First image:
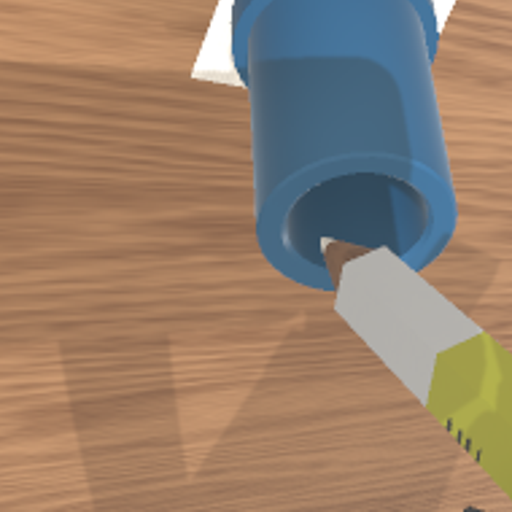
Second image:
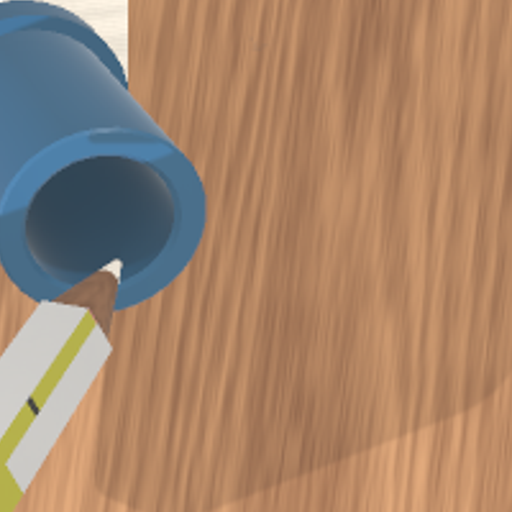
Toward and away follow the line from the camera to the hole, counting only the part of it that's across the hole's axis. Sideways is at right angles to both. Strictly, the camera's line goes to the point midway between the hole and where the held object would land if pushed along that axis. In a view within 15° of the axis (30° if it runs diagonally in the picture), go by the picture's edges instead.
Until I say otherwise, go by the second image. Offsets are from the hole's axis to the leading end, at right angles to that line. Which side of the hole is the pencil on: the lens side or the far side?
the far side
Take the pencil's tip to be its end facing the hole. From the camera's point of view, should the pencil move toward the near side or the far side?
Toward the near side.
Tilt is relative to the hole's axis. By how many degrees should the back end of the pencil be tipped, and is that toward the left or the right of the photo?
27°, toward the right.
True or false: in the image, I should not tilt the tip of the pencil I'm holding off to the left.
False
